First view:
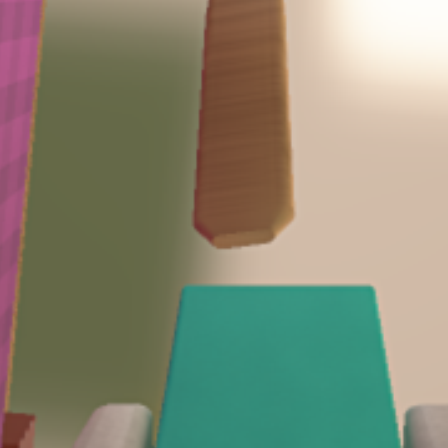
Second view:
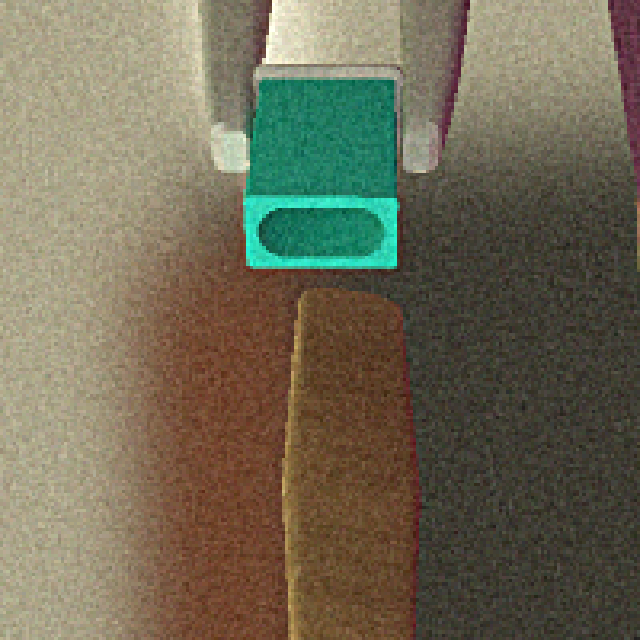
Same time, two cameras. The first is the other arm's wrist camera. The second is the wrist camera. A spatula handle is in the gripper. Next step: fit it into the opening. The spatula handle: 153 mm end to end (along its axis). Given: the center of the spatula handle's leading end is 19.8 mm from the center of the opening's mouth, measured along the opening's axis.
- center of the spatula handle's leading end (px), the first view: (243, 239)
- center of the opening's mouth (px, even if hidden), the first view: (278, 334)
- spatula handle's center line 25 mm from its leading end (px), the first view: (244, 124)
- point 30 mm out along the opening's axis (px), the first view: (278, 224)
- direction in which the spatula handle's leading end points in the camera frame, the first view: [0.02, 0.55, -0.84]
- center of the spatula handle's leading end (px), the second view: (350, 299)
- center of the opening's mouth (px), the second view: (321, 233)
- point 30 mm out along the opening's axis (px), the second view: (314, 361)
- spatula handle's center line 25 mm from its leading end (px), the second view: (350, 369)
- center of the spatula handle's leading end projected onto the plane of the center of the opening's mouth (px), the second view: (352, 218)
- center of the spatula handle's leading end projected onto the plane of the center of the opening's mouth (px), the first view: (238, 314)
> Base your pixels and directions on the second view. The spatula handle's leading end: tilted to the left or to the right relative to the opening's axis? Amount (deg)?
0.3° left
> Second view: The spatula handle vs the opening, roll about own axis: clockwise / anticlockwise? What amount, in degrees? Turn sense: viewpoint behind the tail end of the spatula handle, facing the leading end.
9.5° clockwise
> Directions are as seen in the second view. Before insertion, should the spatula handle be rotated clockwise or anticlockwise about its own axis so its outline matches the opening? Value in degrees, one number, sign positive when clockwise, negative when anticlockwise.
-9.5
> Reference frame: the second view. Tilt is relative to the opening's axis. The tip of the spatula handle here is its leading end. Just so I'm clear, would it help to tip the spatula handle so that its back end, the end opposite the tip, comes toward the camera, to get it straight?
No
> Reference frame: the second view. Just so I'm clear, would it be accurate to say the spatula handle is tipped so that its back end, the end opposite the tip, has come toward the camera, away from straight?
Yes
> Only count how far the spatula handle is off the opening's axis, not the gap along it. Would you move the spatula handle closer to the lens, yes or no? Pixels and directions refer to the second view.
No
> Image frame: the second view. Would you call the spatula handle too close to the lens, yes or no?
Yes
